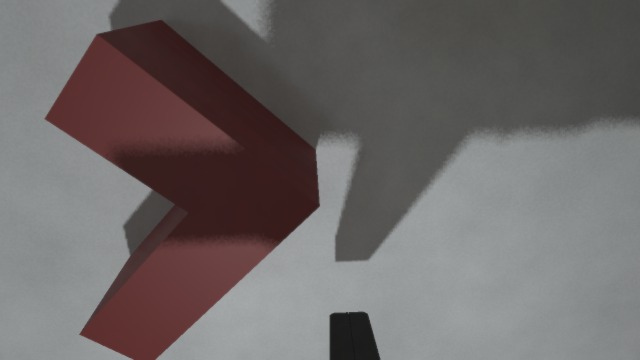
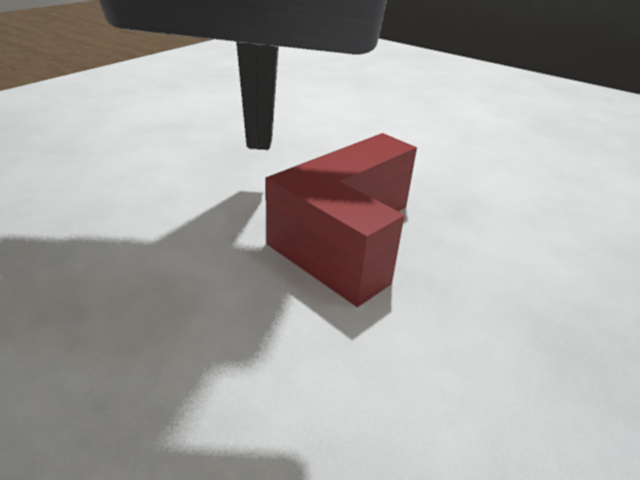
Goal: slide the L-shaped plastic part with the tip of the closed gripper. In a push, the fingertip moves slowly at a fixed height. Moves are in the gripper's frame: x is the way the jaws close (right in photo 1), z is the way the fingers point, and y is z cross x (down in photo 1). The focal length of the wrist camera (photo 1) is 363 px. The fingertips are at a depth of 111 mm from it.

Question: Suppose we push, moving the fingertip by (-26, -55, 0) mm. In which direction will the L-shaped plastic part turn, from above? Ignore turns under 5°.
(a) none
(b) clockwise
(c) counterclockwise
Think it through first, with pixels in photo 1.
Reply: The push goes from (347, 321) to (240, 160).
In photo 1, it goes mostly up.
The center of mass is at (196, 202). Projected to the push's height, it's at (189, 216).
The push's line passes right of the center of mass.
Pushing up, right of the center of mass, turns it counterclockwise.
Answer: c

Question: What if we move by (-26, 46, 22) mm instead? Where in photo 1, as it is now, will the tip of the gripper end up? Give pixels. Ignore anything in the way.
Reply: (279, 357)
